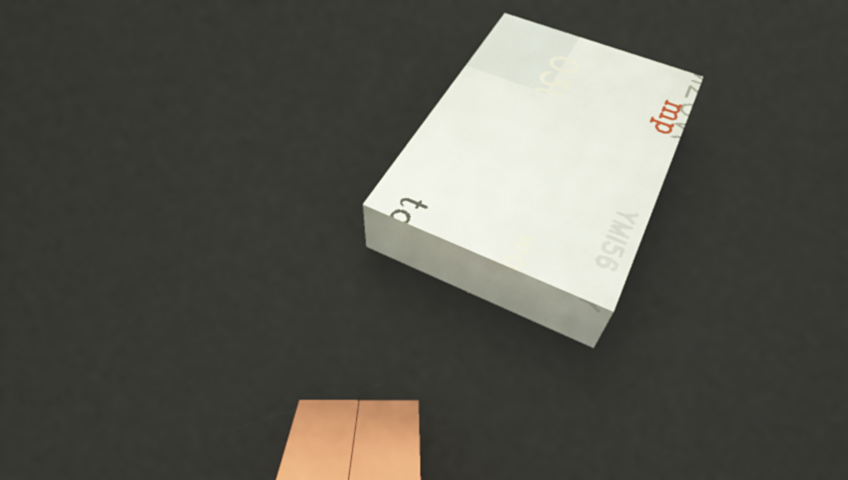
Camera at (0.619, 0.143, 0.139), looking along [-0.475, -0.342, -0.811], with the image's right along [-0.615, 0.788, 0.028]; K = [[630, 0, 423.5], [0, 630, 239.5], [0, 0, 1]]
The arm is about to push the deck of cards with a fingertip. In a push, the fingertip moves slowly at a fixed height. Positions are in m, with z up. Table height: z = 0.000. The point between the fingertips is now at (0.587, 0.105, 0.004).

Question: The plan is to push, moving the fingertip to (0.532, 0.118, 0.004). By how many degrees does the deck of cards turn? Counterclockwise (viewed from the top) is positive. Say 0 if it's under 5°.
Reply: 13

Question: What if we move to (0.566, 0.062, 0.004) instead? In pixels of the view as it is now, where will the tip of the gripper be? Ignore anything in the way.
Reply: (290, 255)

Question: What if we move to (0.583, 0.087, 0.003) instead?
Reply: (313, 361)
